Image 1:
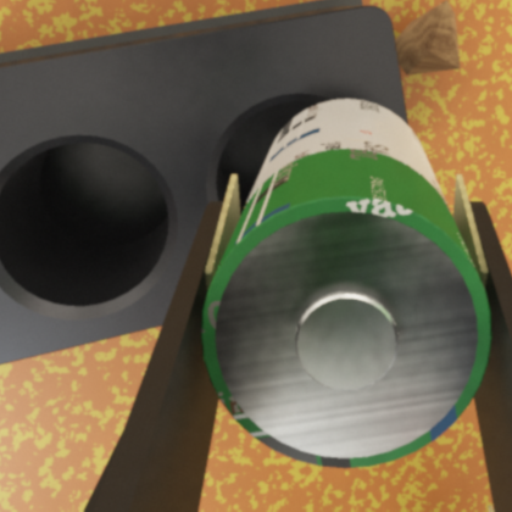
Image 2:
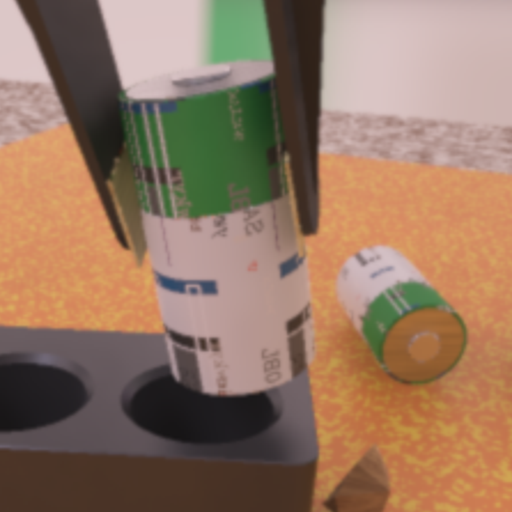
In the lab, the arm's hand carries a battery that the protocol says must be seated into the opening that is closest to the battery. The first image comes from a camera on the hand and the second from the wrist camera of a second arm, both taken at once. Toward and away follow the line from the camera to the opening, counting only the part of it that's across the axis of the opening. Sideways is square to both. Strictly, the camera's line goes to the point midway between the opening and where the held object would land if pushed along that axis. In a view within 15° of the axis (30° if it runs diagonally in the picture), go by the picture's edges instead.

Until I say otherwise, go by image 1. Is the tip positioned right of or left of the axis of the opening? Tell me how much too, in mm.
9 mm right
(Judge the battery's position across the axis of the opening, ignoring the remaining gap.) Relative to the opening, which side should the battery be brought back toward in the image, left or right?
Left
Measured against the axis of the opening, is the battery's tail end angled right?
No
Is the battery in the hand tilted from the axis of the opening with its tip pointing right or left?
Right
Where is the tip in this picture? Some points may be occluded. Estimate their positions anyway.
(346, 179)
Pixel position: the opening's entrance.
(298, 182)
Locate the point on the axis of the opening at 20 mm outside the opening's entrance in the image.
(309, 208)
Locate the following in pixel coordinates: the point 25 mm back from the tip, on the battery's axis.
(346, 223)
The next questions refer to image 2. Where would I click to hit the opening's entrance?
(201, 399)
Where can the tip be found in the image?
(243, 357)
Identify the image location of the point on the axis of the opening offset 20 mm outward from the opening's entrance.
(204, 321)
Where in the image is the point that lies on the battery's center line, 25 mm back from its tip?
(228, 255)
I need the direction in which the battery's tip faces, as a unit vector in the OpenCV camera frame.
[0.17, 0.84, 0.51]
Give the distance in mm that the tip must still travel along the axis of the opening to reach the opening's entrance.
11 mm
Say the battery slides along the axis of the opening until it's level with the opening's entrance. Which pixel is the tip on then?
(240, 398)
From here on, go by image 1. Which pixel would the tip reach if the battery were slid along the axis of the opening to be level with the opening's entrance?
(338, 167)
